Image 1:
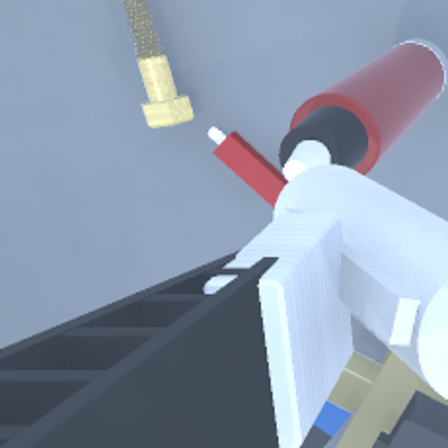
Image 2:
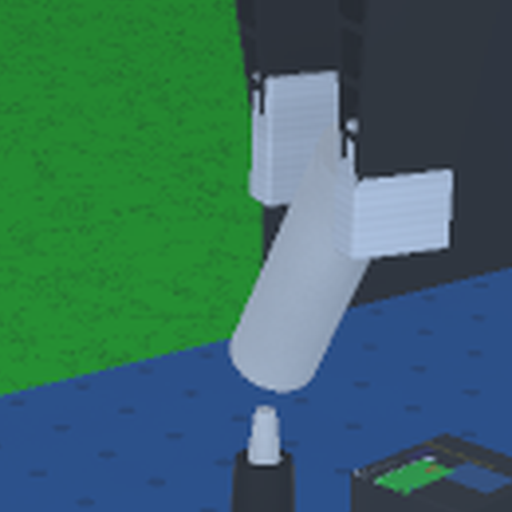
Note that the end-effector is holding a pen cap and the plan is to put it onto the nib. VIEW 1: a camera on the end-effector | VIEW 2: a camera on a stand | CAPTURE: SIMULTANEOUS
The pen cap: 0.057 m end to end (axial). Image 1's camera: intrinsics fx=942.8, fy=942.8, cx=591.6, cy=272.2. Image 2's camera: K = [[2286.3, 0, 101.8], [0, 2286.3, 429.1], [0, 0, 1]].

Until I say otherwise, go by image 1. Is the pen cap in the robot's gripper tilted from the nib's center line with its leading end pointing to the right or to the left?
Left
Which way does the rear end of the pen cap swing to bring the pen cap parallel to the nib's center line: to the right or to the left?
Left
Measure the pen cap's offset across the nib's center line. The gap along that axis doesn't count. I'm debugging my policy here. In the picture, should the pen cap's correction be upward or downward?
Upward
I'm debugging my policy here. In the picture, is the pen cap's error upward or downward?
Downward
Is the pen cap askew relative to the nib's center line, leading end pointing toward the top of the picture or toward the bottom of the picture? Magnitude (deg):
Down, 1°
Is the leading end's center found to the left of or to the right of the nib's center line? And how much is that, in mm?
Right, 9 mm
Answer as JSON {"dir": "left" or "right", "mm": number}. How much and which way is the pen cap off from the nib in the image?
{"dir": "right", "mm": 9}
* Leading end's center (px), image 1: (327, 217)
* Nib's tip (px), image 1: (295, 171)
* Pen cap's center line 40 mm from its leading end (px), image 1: (428, 289)
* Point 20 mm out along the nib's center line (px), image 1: (256, 203)
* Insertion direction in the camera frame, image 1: [0.00, -0.35, 0.94]
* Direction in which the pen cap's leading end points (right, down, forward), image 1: [-0.54, -0.27, 0.80]
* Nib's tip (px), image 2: (265, 410)
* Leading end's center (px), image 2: (272, 356)
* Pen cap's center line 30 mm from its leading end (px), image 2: (319, 256)
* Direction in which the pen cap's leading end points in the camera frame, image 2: [-0.22, 0.58, 0.78]
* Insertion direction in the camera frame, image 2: [0.00, 0.92, 0.39]
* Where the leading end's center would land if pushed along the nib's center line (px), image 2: (270, 429)
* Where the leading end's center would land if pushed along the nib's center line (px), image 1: (350, 191)
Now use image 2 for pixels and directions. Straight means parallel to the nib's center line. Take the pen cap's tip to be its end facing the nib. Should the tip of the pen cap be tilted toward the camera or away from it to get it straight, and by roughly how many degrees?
Toward the camera, 29°
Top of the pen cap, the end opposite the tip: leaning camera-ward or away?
Camera-ward
